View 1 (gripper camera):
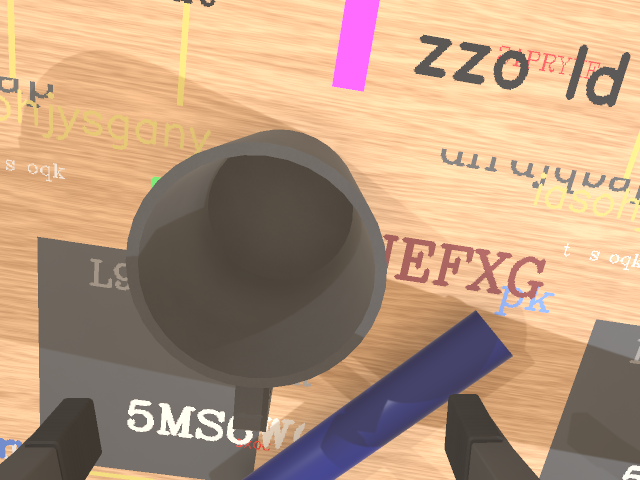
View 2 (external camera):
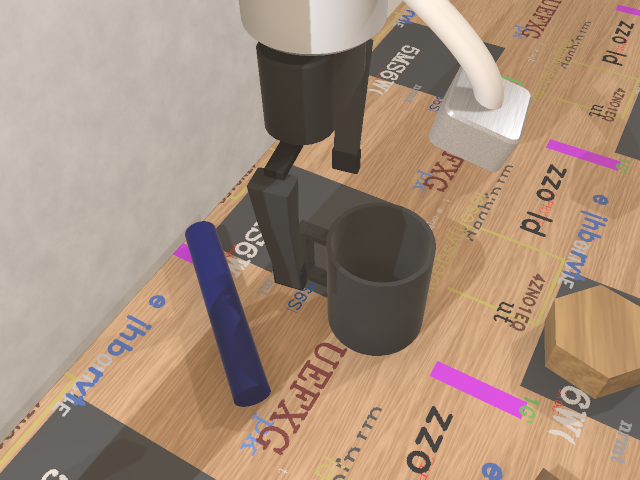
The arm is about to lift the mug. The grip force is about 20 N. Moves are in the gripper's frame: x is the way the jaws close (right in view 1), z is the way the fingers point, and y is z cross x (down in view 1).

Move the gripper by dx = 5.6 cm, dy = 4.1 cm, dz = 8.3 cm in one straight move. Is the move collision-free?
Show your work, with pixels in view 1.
Path of the gripper's tip: (272, 424) to (404, 381)
Height above the table: 10.1 cm to 1.8 cm
After 6.6 cm, a finger hits the mug at (244, 388).
Answer: No

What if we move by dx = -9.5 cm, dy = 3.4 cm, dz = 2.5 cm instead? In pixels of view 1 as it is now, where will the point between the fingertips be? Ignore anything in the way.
(24, 461)

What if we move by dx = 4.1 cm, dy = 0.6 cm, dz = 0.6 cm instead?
(406, 426)

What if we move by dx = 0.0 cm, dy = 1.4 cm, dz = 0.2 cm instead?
(274, 460)

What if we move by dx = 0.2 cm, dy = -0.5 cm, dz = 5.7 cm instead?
(291, 321)

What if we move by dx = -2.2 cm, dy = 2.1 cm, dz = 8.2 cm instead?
(245, 346)

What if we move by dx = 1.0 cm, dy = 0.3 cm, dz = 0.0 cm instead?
(307, 431)

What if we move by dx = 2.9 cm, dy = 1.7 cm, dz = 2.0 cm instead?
(364, 427)
